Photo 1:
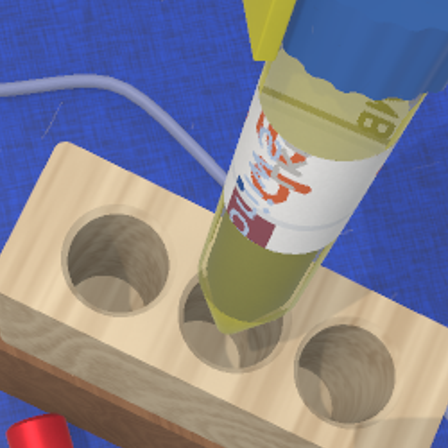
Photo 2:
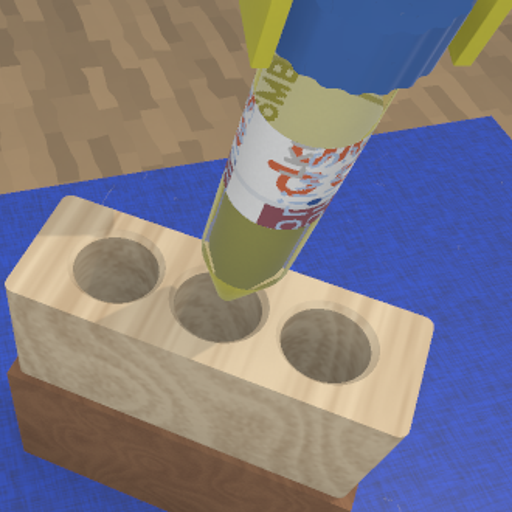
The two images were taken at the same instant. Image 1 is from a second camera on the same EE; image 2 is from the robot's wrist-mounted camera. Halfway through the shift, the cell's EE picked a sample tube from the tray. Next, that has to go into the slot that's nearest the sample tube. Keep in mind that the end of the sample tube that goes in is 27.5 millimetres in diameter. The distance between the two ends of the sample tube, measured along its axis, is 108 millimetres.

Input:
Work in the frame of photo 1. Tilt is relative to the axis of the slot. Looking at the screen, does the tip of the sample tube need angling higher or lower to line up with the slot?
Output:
Higher
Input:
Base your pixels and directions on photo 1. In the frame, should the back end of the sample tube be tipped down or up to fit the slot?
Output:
down
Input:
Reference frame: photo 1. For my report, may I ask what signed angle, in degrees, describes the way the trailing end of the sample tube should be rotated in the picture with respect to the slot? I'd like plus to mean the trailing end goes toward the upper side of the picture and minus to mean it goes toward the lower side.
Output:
-11.0°
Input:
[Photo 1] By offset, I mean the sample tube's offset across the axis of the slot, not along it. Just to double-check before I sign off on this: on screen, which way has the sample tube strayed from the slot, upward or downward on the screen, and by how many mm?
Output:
Downward, 2.9 mm
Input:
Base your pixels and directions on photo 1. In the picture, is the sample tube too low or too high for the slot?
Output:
It's too low in the picture.
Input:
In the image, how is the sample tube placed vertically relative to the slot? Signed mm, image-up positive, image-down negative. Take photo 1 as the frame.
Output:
-2.9 mm
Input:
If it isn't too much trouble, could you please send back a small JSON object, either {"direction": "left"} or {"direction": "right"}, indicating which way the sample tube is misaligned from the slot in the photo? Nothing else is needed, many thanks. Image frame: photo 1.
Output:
{"direction": "left"}
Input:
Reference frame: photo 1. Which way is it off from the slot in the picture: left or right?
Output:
Left
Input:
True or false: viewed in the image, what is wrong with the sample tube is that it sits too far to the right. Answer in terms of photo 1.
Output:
False
